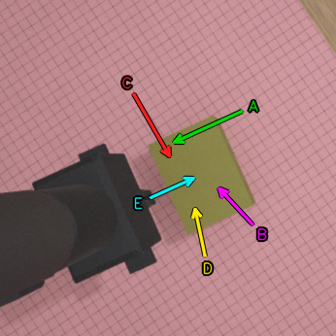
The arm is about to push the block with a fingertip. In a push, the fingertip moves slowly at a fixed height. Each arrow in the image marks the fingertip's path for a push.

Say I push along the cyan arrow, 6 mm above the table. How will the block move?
It slides along with almost no turn.
